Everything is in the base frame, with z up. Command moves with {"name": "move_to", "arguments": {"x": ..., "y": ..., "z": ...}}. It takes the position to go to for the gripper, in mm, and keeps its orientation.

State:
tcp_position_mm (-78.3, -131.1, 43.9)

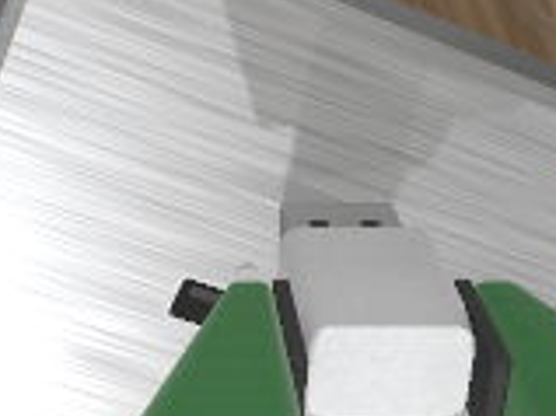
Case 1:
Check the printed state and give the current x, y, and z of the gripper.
(-78.3, -131.1, 43.9)
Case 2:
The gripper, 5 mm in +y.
{"name": "move_to", "arguments": {"x": -78.3, "y": -126.1, "z": 43.9}}
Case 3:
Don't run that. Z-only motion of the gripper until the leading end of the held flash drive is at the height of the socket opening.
{"name": "move_to", "arguments": {"x": -78.3, "y": -131.1, "z": 40.4}}
